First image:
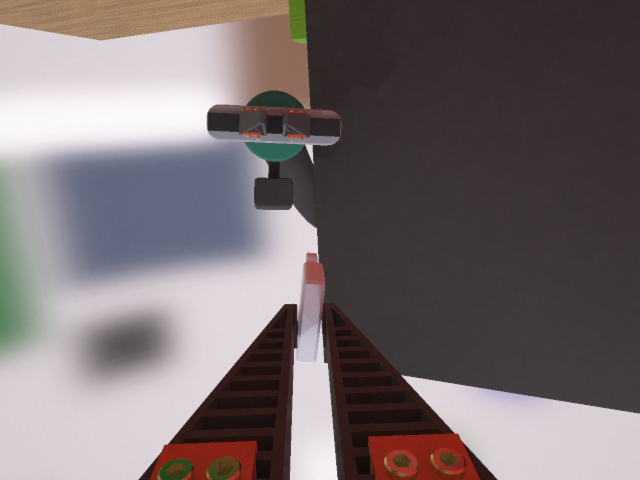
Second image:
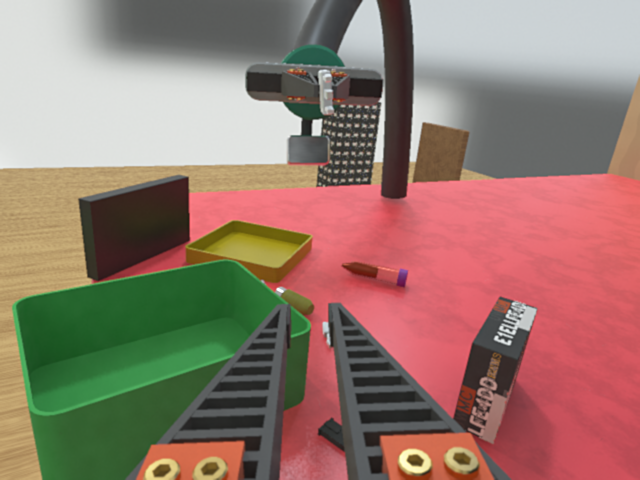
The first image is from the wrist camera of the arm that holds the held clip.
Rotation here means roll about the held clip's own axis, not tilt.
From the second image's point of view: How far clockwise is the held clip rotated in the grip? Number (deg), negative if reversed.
-7

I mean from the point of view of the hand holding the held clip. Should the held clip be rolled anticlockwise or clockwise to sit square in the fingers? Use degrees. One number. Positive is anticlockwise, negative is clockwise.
7
